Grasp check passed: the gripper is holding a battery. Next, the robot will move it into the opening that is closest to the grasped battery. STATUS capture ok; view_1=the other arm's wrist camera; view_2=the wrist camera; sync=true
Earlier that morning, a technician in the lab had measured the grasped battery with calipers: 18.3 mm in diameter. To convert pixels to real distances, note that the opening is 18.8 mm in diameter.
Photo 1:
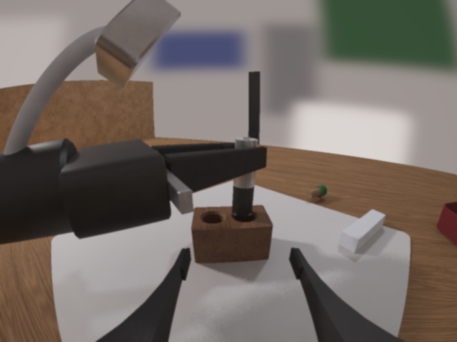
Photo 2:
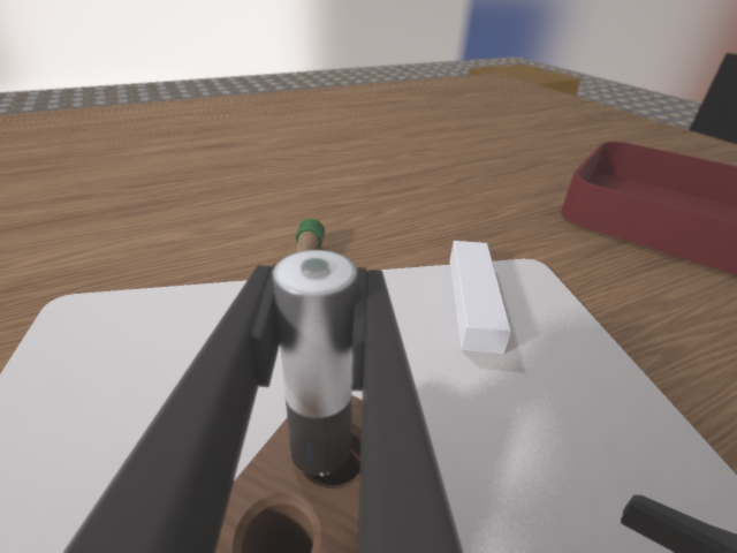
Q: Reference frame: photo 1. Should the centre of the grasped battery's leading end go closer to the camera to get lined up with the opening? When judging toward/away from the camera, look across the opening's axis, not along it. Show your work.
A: Photo 1: bottom at (241, 212), opening at (244, 215)
Photo 2: bottom at (320, 448), opening at (334, 451)
Let g be the gap along the axis, d the offset away from photo 1's camera, and s the offset to the right in photo 1
s ≈ -2.6 mm
In photo 1 it looks 3.0 mm out along the axis: 0.87 g + 0.49 d = 3.0
In photo 2 it looks -4.3 mm across the axis (right is positive): -0.75 d + 0.67 s = -4.3
Solving: g = 1.5 mm, d = 3.4 mm
Answer: yes

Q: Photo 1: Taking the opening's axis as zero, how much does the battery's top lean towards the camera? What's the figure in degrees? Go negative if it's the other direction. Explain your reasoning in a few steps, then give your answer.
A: If it were straight, the battery would be seen about 61° from end-on
It's seen about 63° from end-on
Its top leans 63 - 61 = 2° farther from the camera, so its bottom points closer to the camera
Answer: -2

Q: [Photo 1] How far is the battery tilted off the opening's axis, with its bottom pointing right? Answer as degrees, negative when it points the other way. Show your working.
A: Bottom at (241, 212)
50 mm back along its center line: (245, 157)
If it were straight, that would be at (243, 157)
The difference has a component of 2.5 px right
At about 1.23 px/mm, that's 2.5 / 1.23 = 2.0 mm
Its top leans asin(2.0 / 50) = 2° that way, so its bottom points left
Answer: -2
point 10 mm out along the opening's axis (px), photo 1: (245, 205)
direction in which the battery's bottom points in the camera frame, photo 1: [-0.04, 0.96, 0.26]
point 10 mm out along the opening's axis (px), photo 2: (334, 432)
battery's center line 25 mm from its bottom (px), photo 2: (318, 392)
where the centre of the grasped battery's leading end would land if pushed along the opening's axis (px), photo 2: (320, 451)
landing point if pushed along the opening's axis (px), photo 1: (241, 213)

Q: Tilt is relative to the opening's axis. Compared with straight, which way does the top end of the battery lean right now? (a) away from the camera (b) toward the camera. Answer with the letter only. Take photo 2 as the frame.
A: a

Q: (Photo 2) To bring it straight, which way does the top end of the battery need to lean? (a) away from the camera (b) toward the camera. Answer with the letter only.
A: b

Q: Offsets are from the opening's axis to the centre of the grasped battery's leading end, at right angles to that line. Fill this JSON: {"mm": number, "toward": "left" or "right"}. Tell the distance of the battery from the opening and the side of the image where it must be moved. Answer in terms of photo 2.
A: {"mm": 4.3, "toward": "right"}

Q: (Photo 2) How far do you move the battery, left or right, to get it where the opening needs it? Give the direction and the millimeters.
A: 4.3 mm right
